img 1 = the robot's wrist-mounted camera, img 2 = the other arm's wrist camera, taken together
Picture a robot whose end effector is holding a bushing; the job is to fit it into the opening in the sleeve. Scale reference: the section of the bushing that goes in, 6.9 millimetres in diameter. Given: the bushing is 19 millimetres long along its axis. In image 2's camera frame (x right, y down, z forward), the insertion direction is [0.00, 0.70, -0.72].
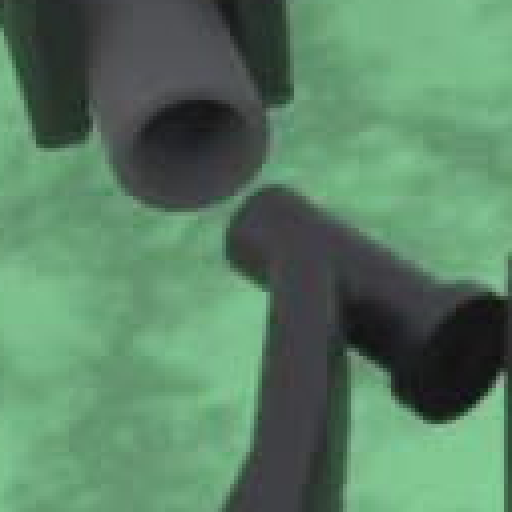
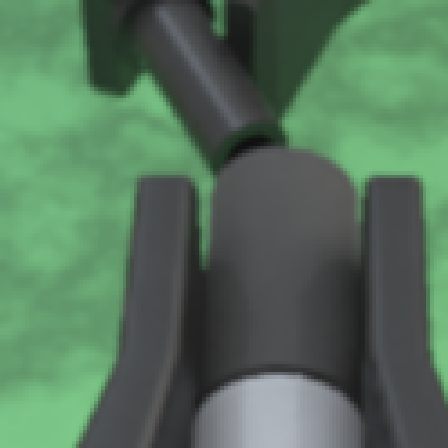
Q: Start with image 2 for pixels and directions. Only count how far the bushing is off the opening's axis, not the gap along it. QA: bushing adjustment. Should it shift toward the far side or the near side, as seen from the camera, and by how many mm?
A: Near side, 2 mm
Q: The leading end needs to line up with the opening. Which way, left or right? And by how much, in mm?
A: 3 mm right
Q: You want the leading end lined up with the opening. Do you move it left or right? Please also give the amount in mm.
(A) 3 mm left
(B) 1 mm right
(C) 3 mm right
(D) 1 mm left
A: C
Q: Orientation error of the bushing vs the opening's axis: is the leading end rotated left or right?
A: right
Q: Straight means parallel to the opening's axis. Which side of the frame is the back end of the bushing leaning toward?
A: Left
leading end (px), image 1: (263, 229)
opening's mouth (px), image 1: (192, 149)
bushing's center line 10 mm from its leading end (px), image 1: (362, 293)
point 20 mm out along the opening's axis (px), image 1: (265, 332)
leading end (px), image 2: (250, 155)
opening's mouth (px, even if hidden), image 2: (284, 200)
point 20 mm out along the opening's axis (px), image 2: (289, 37)
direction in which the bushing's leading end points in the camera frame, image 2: [0.44, 0.66, -0.62]
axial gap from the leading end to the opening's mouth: 8 mm
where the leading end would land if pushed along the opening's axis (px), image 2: (247, 221)
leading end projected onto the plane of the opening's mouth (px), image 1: (236, 165)
